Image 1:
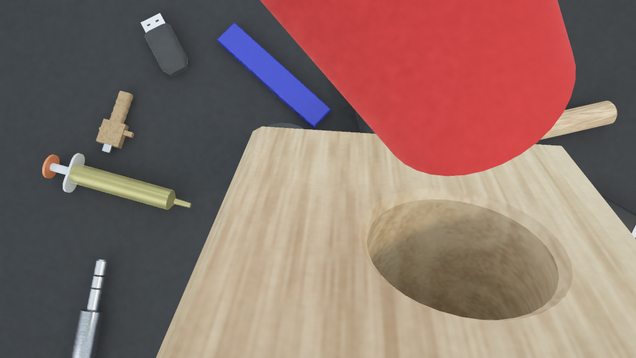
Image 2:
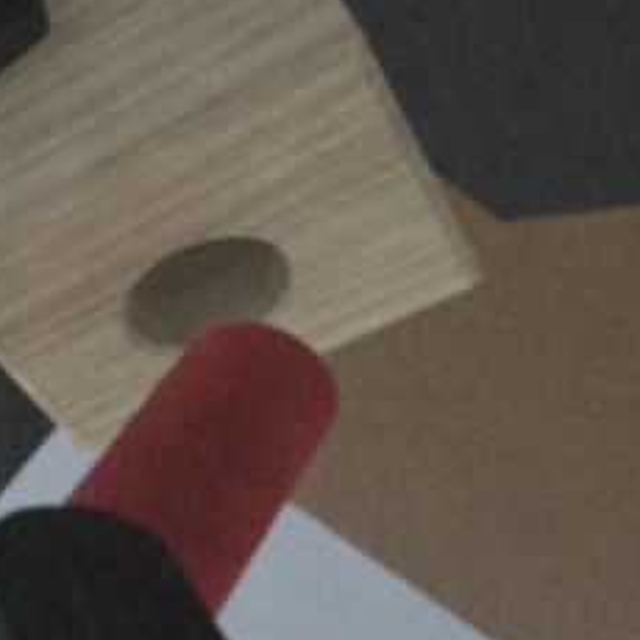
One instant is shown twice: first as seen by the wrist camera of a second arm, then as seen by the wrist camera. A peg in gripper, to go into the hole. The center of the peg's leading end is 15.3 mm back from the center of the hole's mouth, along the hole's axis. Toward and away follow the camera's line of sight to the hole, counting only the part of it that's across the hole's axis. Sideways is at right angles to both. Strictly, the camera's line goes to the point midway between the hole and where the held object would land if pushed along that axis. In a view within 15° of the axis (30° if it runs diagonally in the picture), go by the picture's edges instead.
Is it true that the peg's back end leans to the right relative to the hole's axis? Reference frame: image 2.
No
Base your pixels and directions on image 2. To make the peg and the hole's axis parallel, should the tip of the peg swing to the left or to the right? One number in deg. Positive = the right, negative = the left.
-27
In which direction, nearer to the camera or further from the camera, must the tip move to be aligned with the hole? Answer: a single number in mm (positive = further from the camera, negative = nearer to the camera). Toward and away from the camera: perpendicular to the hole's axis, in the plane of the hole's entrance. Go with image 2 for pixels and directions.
+1.6
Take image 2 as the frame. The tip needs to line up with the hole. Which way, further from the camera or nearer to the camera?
Further
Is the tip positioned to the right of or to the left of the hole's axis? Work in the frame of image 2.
Right
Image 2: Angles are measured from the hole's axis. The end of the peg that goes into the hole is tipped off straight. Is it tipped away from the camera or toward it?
away
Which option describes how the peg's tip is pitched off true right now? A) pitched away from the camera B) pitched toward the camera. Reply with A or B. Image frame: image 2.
A
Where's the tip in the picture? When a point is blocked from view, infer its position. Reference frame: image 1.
(473,101)
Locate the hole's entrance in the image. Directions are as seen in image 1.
(461,242)
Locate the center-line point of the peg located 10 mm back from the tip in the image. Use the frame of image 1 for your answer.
(431,26)
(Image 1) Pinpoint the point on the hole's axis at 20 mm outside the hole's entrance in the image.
(505,55)
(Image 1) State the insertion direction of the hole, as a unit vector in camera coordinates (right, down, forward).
[-0.04, 0.86, 0.51]
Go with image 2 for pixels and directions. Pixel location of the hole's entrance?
(210,299)
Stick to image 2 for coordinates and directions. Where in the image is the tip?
(259,383)
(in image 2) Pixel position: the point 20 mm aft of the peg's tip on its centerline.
(198,470)
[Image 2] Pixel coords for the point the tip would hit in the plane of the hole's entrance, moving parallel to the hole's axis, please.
(214,289)
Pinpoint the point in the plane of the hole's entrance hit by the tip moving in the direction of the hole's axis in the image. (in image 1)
(444,235)
